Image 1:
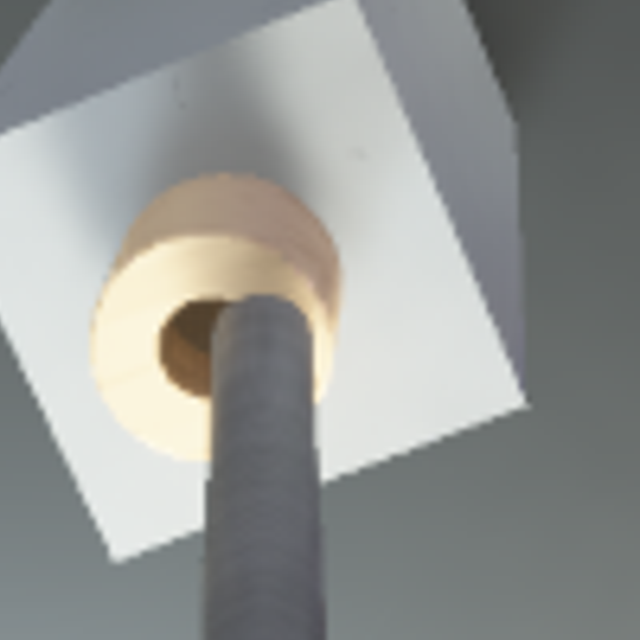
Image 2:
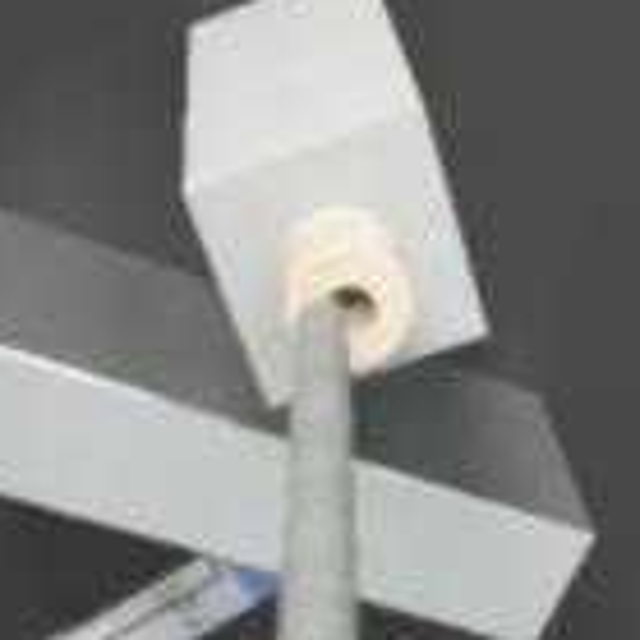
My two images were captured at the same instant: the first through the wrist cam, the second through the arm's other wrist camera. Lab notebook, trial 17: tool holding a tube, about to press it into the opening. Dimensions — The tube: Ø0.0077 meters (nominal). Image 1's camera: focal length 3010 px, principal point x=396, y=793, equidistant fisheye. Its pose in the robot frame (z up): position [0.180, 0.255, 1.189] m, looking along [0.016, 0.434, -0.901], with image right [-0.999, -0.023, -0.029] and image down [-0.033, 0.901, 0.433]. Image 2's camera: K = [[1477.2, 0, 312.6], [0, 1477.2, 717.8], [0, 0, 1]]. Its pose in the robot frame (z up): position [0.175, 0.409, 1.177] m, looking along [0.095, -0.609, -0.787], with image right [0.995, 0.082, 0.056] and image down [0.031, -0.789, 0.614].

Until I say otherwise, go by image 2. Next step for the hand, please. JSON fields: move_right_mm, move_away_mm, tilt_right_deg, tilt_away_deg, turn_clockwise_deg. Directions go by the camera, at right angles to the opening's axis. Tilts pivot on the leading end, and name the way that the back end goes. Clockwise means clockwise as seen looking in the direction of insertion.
{"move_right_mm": 4.4, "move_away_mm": -0.2, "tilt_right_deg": 3, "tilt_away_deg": 5, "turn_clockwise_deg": 0}
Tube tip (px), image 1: x=262, y=340
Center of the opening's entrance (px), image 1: x=209, y=348
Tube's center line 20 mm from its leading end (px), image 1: x=262, y=446
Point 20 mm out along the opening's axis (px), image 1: x=185, y=432
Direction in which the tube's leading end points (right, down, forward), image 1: [-0.04, -0.50, 0.86]
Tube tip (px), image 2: x=321, y=322
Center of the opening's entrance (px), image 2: x=349, y=311
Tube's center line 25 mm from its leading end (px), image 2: x=321, y=383
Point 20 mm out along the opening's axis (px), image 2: x=360, y=369
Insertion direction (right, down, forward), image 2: [-0.06, -0.61, 0.79]
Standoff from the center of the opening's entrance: 1.7 mm
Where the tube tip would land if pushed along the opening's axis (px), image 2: x=321, y=318
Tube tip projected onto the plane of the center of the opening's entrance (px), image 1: x=264, y=334
